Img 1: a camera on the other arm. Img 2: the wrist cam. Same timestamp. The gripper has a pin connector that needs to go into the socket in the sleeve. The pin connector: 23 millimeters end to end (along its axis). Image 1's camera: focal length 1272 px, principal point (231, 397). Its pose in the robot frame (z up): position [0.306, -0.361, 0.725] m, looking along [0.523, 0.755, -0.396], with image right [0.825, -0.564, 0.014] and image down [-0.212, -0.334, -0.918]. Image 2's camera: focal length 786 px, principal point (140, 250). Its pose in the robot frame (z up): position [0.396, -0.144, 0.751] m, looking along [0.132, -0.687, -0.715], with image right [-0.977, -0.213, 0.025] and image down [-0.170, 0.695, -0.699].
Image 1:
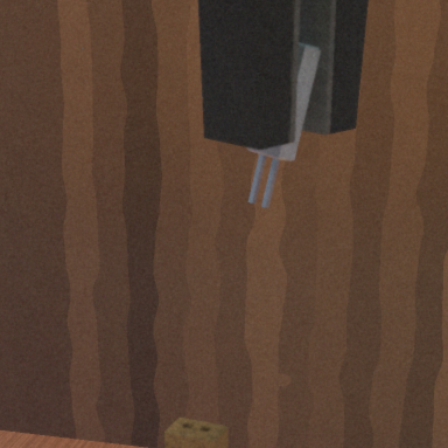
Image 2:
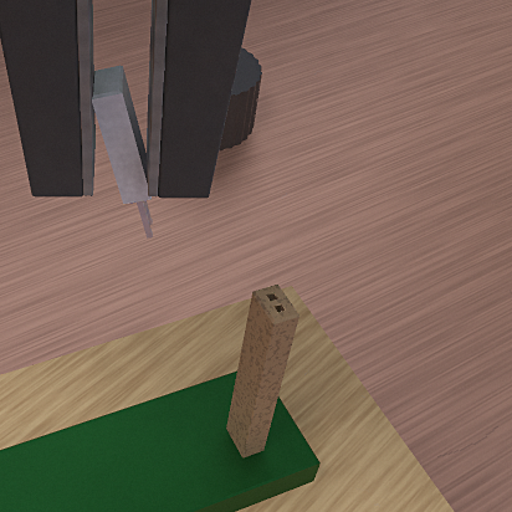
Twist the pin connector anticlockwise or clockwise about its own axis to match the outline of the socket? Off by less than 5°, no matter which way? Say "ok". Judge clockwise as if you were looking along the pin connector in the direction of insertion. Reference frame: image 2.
Anticlockwise

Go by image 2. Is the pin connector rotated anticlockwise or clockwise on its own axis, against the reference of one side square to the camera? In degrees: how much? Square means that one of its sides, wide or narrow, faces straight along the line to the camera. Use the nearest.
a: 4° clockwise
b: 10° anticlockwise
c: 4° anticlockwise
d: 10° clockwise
d

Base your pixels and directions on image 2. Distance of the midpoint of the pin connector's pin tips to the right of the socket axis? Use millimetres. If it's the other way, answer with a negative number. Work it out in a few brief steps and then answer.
Bottom at (149, 229), socket at (276, 302)
Gap along the axis ≈ 24.7 mm
Pushed straight in, it lands at (144, 344)
Its miss has a component of 124.3 px to the left
Scale that way ≈ 6.35 px/mm
Offset = 124.3 / 6.35 = 19.6 mm
Answer: -19.6

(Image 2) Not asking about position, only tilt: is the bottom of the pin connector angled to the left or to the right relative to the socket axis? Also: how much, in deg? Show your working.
Bottom at (149, 229)
20 mm back along its center line: (112, 100)
If it were straight, that would be at (155, 103)
The difference has a component of 43.6 px to the left
At about 8.68 px/mm, that's 43.6 / 8.68 = 5.0 mm
Its top leans asin(5.0 / 20) = 14° that way, so its bottom points to the right
Answer: 14° right

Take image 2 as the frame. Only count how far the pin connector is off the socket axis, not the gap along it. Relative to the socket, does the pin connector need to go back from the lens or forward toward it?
Back from the lens, 12.6 mm.
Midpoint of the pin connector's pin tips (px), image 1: (258, 205)
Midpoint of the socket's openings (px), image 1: (196, 427)
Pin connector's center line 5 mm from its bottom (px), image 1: (266, 170)
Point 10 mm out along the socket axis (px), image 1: (196, 357)
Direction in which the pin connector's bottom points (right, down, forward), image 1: [-0.23, 0.94, 0.26]
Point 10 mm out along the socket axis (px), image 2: (285, 259)
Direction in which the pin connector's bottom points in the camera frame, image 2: [0.22, 0.72, 0.65]
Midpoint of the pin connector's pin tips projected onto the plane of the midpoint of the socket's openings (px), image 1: (254, 366)
